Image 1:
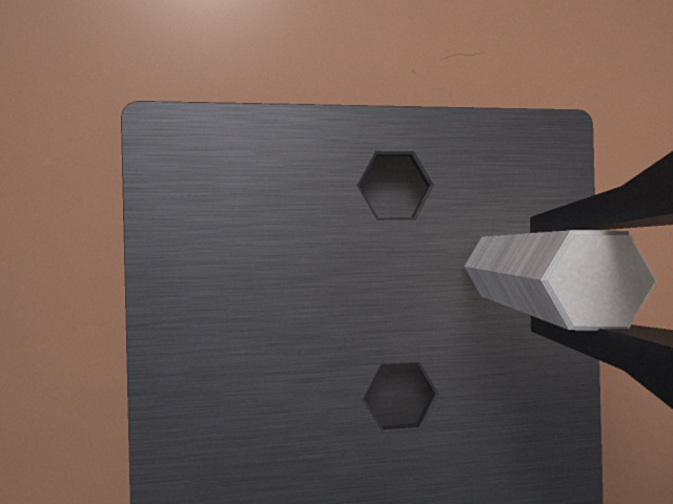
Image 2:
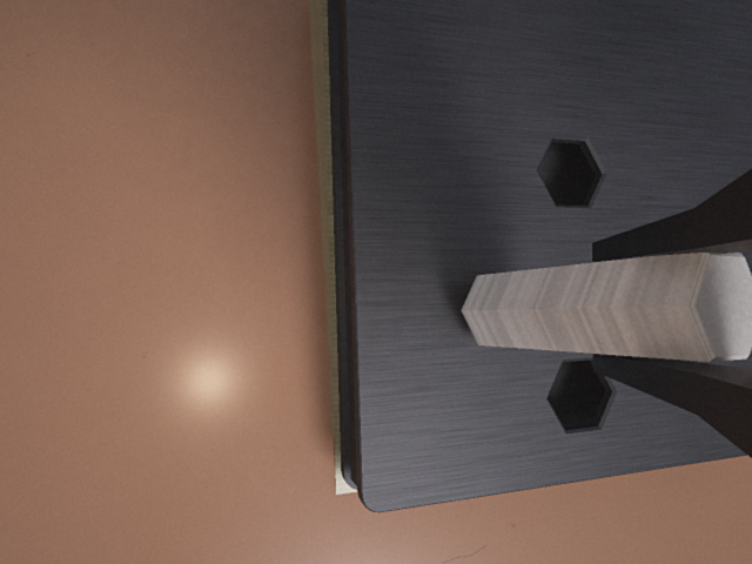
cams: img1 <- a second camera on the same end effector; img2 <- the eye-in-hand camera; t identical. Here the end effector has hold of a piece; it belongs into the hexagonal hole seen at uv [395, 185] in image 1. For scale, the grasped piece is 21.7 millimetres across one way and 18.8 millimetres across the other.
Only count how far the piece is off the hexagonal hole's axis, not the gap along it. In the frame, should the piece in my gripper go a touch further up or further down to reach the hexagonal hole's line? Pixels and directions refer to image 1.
up

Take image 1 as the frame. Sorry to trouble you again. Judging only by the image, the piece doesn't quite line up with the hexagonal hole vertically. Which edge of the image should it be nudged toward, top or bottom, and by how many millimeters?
Top, 31 mm

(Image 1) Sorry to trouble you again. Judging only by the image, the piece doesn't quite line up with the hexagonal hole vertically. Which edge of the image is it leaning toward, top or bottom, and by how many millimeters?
Bottom, 31 mm

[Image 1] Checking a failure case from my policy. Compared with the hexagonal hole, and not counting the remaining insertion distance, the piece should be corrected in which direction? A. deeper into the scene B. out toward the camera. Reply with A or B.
B

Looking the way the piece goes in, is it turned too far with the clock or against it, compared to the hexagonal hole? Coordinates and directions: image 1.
With it

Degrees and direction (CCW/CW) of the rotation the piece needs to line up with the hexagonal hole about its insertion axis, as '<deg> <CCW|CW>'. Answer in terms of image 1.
2 CCW

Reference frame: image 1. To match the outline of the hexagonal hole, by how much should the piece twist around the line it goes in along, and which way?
Anticlockwise, 2°.

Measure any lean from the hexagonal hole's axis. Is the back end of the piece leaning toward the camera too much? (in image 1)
Yes

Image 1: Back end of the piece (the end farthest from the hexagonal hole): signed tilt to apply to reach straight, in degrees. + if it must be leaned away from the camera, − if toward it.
10°

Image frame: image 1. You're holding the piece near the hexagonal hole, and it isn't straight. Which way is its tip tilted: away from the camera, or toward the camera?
away
